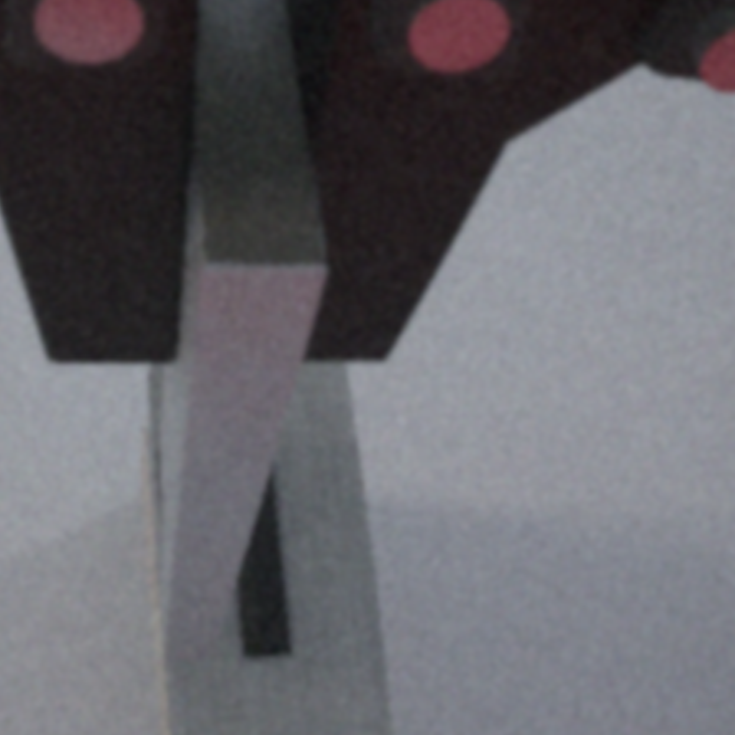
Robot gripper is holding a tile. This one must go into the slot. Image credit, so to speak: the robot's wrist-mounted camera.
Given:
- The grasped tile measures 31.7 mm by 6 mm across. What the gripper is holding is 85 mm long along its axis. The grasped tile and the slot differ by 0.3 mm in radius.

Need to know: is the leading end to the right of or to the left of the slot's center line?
left
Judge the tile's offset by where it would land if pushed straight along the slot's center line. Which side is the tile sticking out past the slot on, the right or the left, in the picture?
left
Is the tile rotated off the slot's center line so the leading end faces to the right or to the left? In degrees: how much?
0°
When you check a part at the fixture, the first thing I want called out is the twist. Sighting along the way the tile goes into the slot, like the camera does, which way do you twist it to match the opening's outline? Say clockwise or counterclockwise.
counterclockwise
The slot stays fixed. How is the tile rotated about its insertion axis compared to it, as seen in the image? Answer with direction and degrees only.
clockwise 4 degrees
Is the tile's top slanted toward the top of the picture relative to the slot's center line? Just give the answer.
yes
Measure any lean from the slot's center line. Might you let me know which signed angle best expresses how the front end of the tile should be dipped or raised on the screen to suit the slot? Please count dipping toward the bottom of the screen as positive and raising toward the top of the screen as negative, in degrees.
-10°
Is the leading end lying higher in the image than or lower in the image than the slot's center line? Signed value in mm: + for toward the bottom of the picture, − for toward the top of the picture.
1
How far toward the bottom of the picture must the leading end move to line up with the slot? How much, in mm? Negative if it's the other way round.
-1
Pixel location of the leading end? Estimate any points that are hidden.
(185,542)
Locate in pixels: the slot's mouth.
(257,539)
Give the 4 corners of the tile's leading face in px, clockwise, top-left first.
(160,433), (204,433), (211,659), (163,659)
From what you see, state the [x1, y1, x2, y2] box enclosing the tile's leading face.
[160, 433, 211, 659]
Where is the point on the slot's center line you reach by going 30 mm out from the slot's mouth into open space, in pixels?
(289,494)
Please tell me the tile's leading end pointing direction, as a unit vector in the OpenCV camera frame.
[0.00, 0.52, 0.85]
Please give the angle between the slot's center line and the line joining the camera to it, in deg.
11
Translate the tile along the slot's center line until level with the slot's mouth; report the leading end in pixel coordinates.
(183,547)
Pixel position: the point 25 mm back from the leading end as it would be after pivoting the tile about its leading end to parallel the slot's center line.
(195,505)
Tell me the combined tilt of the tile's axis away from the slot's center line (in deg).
10
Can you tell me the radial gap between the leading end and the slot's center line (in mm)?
10
